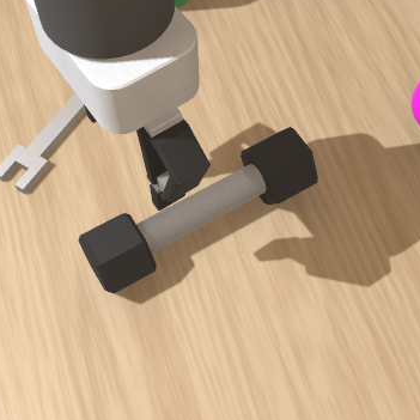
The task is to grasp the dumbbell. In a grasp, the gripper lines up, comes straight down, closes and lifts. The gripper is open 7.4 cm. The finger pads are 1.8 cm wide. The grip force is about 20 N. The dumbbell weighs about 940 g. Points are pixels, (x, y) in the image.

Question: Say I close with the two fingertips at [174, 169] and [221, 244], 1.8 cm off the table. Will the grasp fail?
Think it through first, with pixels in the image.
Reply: Way in: clear.
The fingers overlap it by 1.7 cm from their tips.
Width at the pads: 2.3 cm
Once gripped, the pads press on it head-on.
Weight: about 940 g
Center of mass: [200, 208], 0.1 cm horizontally from the middle of where it's gripped
The pads can hold that.
Answer: No
